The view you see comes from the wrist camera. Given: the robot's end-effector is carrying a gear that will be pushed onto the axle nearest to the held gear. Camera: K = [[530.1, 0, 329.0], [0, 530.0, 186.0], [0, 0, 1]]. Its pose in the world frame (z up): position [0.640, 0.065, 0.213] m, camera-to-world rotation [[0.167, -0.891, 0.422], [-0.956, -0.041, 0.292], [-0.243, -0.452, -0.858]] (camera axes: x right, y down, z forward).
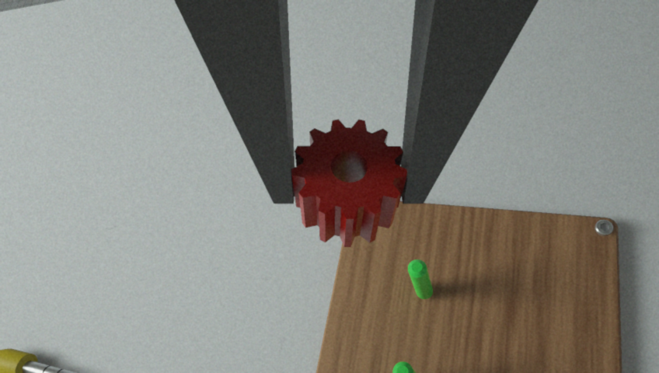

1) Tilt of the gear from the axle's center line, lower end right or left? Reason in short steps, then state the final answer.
Lower end at (347, 198)
10 mm back along its center line: (348, 180)
If it were straight, that would be at (338, 181)
The difference has a component of 9.6 px right
At about 4.13 px/mm, that's 9.6 / 4.13 = 2.3 mm
Its rear end leans asin(2.3 / 10) = 13° that way, so its lower end points left
=> Left
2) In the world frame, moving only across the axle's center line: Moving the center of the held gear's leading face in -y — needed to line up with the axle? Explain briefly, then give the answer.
Move right ≈ 11.8 mm, along [0.46, -0.89, 0.00]
Move away from the camera ≈ -1.1 mm, along [0.89, 0.46, 0.00]
y: 11.8 × -0.89 + -1.1 × 0.46 = -11.0 mm
=> Yes
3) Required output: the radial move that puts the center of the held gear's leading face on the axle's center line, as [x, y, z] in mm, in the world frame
[4.5, -11.0, 0.0]
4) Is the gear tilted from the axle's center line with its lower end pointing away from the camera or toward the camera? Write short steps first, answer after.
Lower end at (347, 198)
10 mm back along its center line: (348, 180)
If it were straight, that would be at (338, 181)
The difference has a component of 2.7 px toward the camera
At about 3.56 px/mm, that's 2.7 / 3.56 = 0.8 mm
Its rear end leans asin(0.8 / 10) = 5° that way, so its lower end points away from the camera
=> Away
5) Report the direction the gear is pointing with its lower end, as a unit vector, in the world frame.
[-0.04, 0.24, -0.97]
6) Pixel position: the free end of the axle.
(416, 267)
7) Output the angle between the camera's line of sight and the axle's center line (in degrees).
19°
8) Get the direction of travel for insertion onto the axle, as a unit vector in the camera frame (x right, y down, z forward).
[0.24, 0.45, 0.86]
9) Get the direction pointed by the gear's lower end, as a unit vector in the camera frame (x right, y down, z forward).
[0.00, 0.46, 0.89]
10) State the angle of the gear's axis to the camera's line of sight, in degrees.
26°
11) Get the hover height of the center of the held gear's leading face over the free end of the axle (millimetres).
65.3 mm
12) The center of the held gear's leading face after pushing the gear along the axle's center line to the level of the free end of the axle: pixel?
(385, 276)
